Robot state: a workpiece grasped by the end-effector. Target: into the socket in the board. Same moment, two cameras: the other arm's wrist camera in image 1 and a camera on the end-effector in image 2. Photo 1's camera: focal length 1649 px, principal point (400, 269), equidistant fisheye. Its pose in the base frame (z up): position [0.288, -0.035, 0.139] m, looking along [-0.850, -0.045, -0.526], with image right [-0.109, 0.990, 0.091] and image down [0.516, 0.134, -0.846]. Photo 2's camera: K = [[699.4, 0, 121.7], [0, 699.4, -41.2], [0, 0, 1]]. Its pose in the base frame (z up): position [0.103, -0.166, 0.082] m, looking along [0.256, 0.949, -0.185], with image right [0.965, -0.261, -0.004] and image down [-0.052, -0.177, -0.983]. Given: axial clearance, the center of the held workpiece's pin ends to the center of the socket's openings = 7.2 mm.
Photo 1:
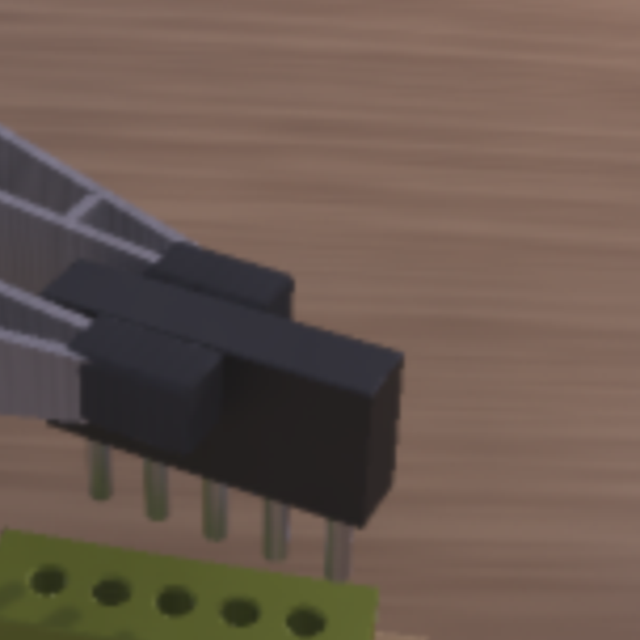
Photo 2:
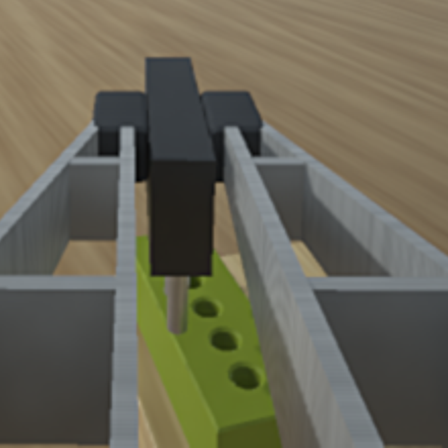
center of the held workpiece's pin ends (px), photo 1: (215, 533)
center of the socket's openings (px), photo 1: (174, 600)
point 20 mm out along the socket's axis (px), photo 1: (175, 472)
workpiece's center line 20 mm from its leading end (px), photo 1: (215, 399)
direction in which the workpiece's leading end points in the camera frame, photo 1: [-0.07, 0.85, 0.53]
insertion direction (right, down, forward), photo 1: [-0.09, 0.85, 0.53]
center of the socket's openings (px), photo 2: (206, 307)
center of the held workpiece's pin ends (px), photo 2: (171, 261)
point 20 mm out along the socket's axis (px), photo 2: (208, 201)
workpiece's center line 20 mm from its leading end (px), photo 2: (173, 156)
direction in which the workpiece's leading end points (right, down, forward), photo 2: [0.00, 0.98, 0.21]
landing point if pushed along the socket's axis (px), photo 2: (170, 298)
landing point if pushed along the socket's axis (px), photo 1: (214, 576)

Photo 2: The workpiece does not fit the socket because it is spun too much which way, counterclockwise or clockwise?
clockwise

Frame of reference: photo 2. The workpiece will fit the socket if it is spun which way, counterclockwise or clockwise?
counterclockwise

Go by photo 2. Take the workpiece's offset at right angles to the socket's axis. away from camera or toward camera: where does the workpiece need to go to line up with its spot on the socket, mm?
toward camera, 1.8 mm

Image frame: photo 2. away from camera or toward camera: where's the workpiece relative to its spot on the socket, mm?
away from camera, 1.8 mm

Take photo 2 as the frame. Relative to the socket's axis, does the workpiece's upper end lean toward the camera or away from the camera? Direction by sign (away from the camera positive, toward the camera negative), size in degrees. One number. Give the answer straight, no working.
-1.2

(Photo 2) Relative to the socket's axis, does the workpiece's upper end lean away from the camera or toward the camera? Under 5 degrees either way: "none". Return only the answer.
none

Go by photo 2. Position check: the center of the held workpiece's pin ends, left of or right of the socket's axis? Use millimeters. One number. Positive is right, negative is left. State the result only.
-6.3

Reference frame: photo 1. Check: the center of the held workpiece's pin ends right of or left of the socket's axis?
right
